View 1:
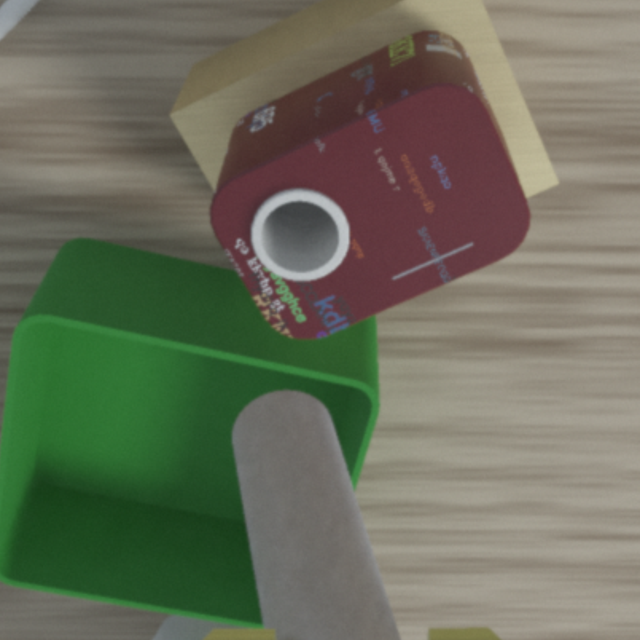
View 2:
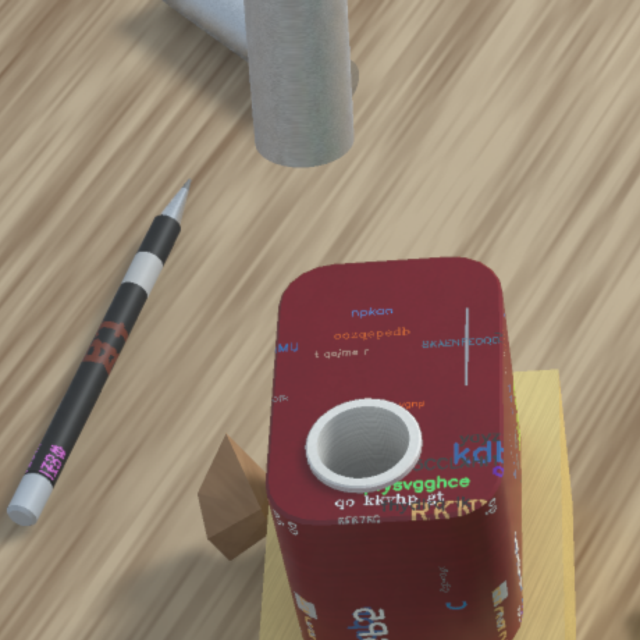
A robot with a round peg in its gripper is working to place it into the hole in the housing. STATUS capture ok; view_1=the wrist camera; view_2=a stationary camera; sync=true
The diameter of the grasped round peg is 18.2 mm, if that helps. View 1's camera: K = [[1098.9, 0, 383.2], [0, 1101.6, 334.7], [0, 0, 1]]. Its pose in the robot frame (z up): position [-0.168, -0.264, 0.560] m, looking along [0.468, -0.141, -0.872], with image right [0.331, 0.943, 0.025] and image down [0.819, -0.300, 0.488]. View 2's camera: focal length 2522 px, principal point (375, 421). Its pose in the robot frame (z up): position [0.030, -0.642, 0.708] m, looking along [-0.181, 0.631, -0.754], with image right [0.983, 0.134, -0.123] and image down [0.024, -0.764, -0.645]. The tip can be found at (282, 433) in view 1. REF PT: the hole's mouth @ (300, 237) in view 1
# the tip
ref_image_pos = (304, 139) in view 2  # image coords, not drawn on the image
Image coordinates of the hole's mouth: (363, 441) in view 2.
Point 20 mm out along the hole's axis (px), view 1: (296, 272)
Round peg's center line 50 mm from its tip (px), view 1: (330, 629)
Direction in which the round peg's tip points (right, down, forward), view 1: [-0.21, -0.48, 0.85]
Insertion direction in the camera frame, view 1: [-0.02, -0.49, 0.87]
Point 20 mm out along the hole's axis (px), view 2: (350, 378)
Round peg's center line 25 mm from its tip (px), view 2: (296, 20)
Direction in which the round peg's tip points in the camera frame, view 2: [0.04, 0.77, 0.64]
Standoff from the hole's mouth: 85.8 mm
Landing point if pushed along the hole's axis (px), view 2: (364, 440)
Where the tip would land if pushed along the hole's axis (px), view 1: (301, 237)
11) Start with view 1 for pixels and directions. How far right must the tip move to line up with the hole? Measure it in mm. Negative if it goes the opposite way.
-0.4
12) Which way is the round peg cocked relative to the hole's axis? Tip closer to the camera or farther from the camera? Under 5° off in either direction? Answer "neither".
neither
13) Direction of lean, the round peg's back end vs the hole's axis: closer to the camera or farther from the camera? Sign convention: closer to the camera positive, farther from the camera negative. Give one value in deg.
1
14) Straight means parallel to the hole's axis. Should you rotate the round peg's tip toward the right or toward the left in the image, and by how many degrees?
Toward the right, 11°
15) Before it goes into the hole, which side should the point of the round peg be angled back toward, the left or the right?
It should be angled back toward the right.
